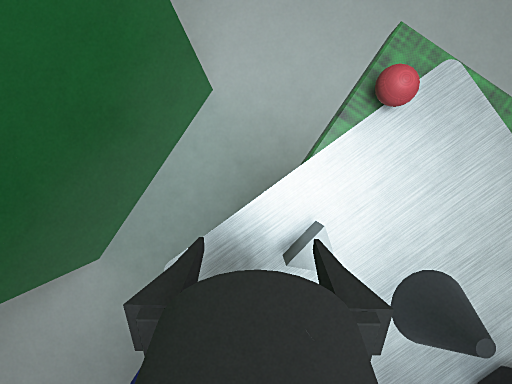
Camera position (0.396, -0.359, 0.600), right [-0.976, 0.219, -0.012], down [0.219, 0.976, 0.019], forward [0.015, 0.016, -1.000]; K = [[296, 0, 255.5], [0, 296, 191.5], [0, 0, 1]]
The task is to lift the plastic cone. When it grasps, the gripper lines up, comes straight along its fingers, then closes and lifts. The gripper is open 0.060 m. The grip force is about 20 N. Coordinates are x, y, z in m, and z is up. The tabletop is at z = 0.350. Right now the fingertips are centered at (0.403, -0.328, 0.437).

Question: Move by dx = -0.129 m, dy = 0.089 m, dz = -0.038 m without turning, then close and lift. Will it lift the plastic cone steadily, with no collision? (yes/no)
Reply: no
